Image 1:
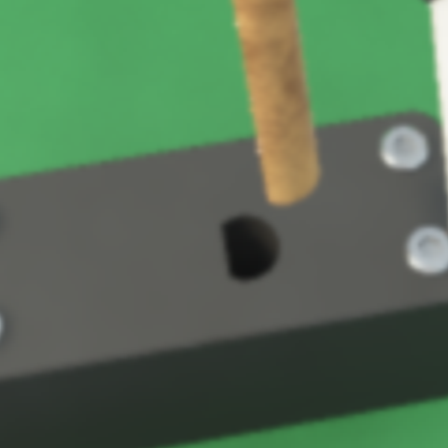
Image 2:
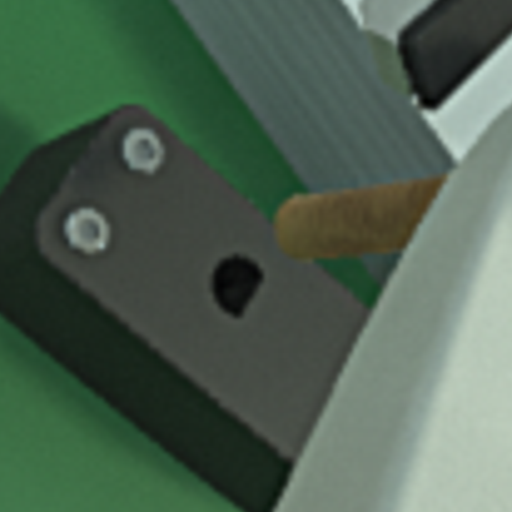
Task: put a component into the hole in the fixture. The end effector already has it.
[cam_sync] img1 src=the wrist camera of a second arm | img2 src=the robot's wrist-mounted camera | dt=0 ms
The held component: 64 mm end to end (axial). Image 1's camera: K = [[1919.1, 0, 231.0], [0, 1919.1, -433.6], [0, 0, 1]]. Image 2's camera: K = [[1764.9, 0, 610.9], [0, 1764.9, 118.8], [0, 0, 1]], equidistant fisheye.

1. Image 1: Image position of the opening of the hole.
x=245, y=247
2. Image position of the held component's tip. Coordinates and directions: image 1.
x=284, y=172
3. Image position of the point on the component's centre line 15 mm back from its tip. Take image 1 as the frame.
x=270, y=90
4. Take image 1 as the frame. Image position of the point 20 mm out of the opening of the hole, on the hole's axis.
x=240, y=157
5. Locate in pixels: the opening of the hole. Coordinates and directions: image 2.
x=238, y=286
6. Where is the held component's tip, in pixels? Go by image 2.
x=301, y=228
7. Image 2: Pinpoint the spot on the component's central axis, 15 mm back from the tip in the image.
x=377, y=219
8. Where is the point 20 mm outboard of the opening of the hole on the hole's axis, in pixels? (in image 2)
x=325, y=263
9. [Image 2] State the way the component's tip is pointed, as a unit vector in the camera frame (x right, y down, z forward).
[-0.68, 0.12, 0.72]
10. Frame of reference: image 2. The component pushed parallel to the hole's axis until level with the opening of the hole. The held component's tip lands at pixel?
x=221, y=252
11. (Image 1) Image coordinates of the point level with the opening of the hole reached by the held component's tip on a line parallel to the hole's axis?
x=286, y=256
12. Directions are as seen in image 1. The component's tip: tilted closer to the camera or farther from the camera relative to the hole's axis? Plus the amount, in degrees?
3 degrees closer
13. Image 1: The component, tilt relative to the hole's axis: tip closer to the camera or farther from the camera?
closer
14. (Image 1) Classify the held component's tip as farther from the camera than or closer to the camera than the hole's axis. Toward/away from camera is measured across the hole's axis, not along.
closer
